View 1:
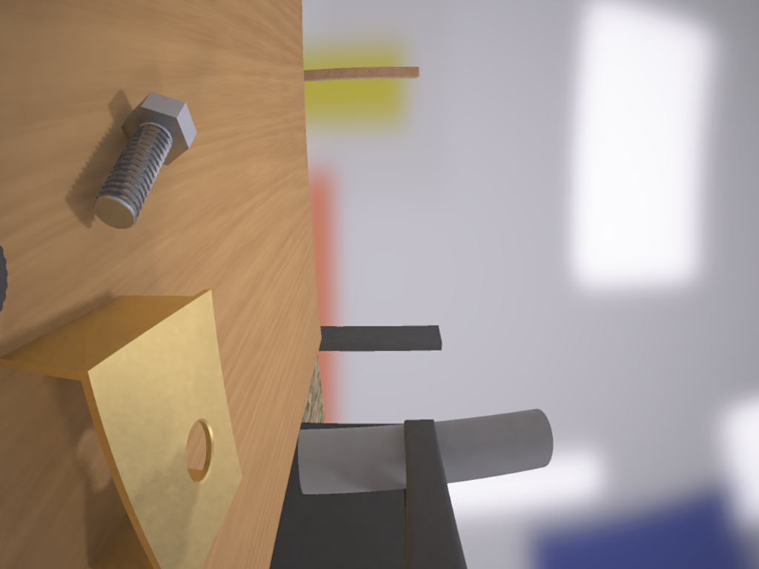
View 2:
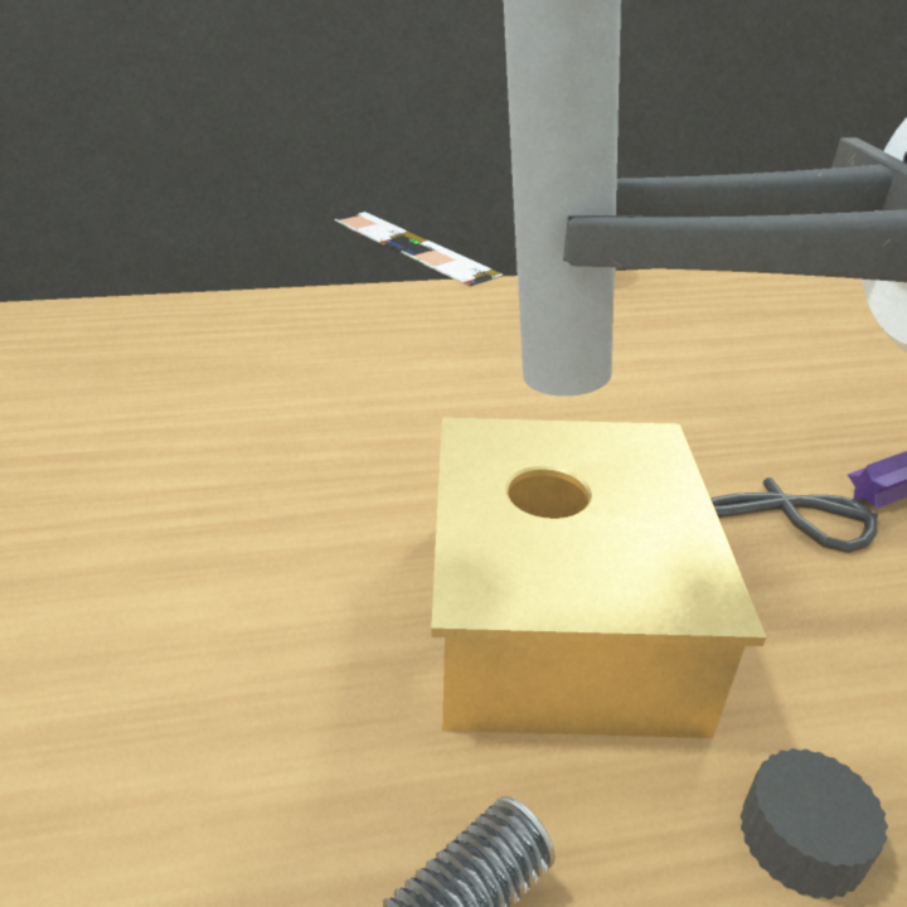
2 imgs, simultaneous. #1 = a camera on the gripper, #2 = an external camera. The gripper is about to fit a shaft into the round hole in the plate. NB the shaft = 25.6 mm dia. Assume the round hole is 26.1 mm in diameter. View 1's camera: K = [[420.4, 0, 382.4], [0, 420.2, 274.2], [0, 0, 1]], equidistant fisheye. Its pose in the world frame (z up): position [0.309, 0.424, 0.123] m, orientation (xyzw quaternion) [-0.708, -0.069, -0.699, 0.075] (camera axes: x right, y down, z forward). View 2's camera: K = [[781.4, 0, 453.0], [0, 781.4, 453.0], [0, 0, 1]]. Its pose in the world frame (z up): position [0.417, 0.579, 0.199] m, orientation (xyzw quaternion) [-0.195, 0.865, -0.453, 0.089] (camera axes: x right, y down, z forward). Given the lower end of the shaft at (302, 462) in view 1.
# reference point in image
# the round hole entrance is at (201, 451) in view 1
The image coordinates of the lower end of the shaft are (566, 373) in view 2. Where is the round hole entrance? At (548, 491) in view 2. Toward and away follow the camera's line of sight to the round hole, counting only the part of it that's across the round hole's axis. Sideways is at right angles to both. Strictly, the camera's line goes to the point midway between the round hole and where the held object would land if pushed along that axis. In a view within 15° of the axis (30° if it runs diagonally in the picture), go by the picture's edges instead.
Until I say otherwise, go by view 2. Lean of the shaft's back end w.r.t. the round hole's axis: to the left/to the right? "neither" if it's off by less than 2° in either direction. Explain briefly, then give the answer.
Tip at (566, 373)
50 mm back along its center line: (564, 200)
If it were straight, that would be at (588, 200)
The difference has a component of 23.4 px to the left
At about 3.98 px/mm, that's 23.4 / 3.98 = 5.9 mm
Its back end leans asin(5.9 / 50) = 7° that way, so its tip points to the right
Final answer: Left
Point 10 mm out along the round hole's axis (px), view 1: (223, 454)
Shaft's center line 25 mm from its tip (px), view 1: (367, 459)
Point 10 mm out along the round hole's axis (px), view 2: (551, 465)
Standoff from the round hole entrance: 43.2 mm
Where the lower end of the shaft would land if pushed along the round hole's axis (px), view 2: (552, 491)
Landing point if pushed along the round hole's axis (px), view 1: (199, 452)
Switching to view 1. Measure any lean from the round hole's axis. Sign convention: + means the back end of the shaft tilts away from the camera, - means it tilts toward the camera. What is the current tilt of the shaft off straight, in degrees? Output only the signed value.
+5
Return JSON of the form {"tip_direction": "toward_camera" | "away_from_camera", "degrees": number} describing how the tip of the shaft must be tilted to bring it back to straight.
{"tip_direction": "away_from_camera", "degrees": 5}
